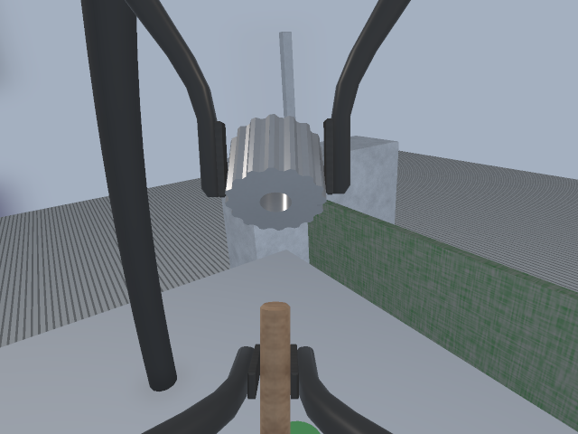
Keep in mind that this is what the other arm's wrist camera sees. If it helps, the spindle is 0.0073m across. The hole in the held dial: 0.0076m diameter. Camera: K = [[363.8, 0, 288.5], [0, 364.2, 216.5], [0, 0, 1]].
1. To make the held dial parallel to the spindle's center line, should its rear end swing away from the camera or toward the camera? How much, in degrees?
34° toward

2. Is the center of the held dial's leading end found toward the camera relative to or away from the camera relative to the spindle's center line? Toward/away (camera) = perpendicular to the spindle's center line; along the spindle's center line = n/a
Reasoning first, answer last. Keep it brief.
Leading end at (275, 202), spindle at (275, 304)
Gap along the axis ≈ 24.4 mm
Pushed straight on, it lands at (275, 306)
Its miss has a component of 1.9 px toward the camera
Scale that way ≈ 0.9 px/mm
Offset = 1.9 / 0.9 = 2.1 mm
Answer: Toward
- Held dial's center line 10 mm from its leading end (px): (276, 171)
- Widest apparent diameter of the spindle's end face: 24 px
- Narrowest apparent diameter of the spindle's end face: 5 px
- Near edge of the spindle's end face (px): (275, 306)
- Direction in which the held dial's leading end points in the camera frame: [0.01, 0.82, -0.58]
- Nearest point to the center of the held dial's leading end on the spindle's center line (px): (275, 203)
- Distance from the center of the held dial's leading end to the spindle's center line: 2.1 mm
